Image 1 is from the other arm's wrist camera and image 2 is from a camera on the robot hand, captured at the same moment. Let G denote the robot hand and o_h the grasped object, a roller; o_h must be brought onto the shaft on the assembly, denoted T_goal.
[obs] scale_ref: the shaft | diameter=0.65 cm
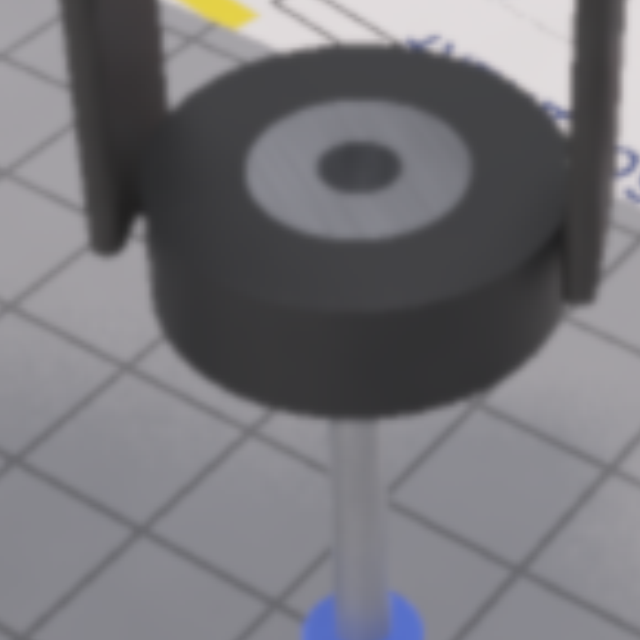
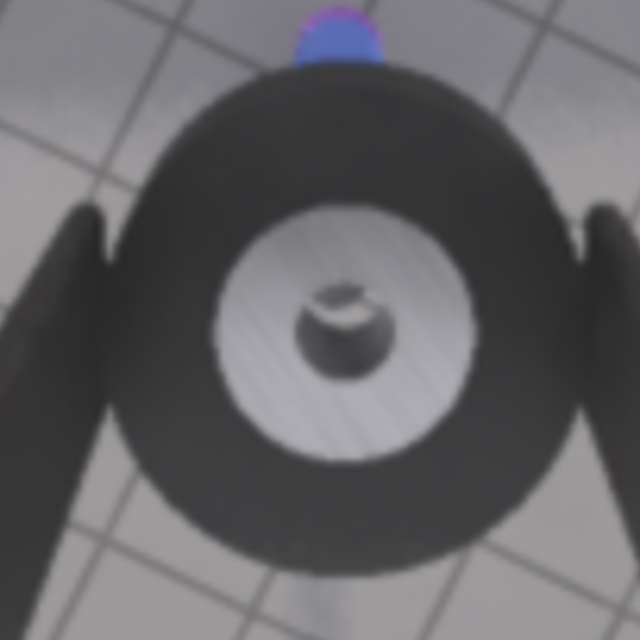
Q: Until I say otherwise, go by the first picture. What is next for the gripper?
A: Shift the roller 1 mm left. Then guide it straight on.
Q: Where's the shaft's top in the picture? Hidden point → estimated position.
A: [352, 299]
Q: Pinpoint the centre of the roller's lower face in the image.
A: [362, 280]
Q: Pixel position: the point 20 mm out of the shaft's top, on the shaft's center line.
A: [348, 149]
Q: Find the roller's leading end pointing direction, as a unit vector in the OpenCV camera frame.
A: [-0.05, 0.78, 0.63]
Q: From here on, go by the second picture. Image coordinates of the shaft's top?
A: [335, 276]
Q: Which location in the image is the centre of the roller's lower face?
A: [345, 280]
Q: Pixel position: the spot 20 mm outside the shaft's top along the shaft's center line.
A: [333, 347]
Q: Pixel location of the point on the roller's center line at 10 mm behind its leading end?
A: [345, 314]
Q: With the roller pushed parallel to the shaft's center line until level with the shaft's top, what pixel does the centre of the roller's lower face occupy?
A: [345, 272]
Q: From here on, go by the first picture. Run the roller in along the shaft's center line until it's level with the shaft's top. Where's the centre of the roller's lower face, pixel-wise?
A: [362, 297]
